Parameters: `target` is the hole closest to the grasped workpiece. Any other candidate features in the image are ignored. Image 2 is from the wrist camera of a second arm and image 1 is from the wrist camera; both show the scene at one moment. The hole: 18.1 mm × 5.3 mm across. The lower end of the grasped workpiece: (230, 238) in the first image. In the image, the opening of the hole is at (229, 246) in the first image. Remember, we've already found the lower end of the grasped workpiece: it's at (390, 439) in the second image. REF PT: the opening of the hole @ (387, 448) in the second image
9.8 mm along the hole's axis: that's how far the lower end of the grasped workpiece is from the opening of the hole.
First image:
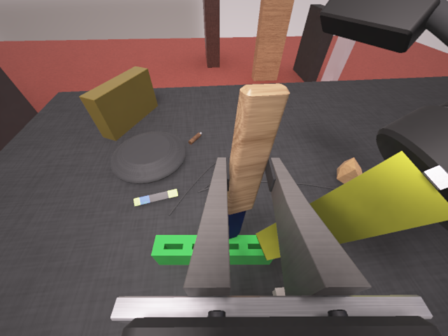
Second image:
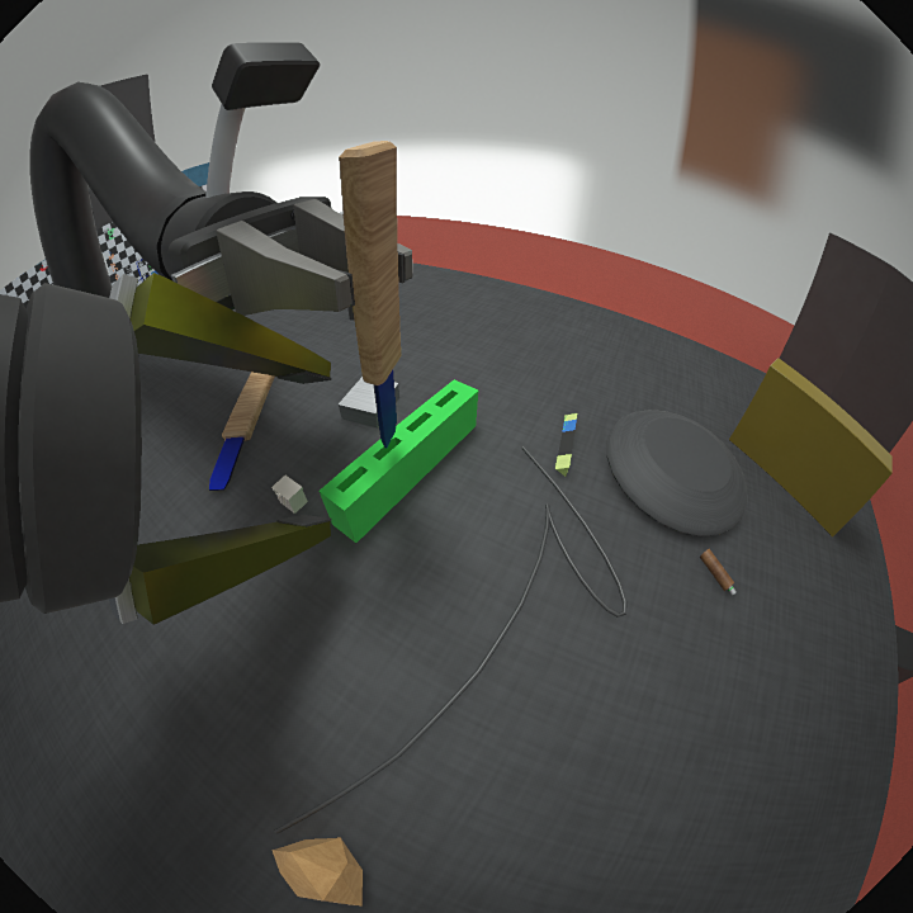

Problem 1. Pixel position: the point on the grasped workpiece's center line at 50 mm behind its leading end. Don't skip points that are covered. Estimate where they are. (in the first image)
(238, 205)
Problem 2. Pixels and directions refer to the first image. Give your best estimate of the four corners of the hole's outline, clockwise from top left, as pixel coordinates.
(219, 243), (238, 243), (239, 249), (219, 249)
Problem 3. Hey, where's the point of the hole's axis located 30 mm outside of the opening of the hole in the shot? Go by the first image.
(230, 233)
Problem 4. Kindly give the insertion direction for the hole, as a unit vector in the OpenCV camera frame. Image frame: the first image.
[-0.01, 0.67, 0.75]
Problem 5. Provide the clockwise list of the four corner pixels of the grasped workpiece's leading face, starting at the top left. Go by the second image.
(393, 431), (395, 431), (386, 448), (384, 447)
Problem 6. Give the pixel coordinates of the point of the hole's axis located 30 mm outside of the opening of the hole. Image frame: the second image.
(381, 404)
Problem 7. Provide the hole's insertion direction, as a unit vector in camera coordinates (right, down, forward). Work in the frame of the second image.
[-0.02, 0.69, 0.72]
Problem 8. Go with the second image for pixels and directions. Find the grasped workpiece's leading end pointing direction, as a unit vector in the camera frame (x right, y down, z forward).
[-0.06, 0.60, 0.80]
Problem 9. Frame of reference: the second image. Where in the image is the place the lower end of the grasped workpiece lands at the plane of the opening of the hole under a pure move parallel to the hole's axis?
(392, 452)
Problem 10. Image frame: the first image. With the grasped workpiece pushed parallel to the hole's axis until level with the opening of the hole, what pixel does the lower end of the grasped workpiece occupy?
(230, 242)
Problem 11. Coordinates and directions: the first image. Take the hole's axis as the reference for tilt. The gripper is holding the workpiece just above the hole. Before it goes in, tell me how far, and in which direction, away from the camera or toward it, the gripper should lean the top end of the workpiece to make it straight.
6.5 degrees, toward the camera
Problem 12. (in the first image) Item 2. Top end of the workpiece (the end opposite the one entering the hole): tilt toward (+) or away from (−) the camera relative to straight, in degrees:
-6.5°
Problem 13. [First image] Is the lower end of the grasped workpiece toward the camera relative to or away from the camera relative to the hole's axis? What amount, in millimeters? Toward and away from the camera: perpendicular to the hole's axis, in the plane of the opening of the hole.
away, 4.3 mm
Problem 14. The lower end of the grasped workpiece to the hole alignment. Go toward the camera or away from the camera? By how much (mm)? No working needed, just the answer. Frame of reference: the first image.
toward, 4.3 mm
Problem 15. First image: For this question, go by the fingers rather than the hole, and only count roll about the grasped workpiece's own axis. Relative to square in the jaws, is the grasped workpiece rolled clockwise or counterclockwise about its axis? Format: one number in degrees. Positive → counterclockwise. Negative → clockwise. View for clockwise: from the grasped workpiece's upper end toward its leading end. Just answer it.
19.3
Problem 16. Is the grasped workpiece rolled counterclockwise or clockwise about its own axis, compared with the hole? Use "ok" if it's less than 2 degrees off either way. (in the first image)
counterclockwise
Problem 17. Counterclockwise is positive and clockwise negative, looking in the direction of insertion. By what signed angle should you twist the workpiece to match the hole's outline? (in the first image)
-19.1°
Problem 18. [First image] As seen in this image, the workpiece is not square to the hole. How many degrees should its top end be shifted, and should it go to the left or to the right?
3.5 degrees, to the left
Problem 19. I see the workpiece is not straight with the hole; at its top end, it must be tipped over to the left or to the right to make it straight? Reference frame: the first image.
It must be tipped to the left.
